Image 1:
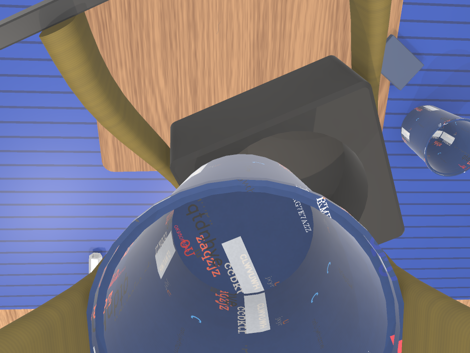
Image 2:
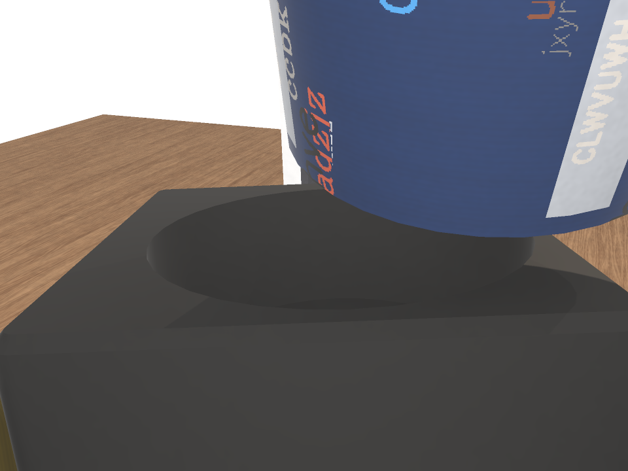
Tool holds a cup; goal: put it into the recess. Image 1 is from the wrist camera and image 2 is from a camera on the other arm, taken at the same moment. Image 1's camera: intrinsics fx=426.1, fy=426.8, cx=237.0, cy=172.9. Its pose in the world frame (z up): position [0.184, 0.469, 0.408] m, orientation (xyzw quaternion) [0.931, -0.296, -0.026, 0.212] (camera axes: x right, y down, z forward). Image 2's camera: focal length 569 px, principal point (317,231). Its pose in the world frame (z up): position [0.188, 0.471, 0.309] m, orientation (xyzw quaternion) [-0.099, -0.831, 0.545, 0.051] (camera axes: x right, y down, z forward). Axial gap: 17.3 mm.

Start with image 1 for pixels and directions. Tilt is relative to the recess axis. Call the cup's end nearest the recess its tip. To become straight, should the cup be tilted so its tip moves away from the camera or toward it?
It should be tilted so its tip moves toward the camera.
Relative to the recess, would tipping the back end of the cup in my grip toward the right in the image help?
Yes
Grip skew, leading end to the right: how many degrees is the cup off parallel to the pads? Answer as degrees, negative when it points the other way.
0
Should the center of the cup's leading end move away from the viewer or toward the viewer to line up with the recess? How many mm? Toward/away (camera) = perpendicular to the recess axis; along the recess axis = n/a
Away, 10.6 mm
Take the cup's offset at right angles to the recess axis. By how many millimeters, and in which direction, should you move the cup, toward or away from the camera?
10.6 mm away from the camera
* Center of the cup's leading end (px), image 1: (242,226)
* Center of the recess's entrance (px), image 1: (290,204)
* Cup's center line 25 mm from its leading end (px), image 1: (243,256)
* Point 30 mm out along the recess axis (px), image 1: (313,259)
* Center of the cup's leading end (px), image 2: (467,124)
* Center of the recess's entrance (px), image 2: (337,230)
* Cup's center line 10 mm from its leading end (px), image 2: (478,48)
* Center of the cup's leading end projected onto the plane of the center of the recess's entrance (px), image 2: (462,250)
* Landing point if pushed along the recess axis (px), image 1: (235,197)
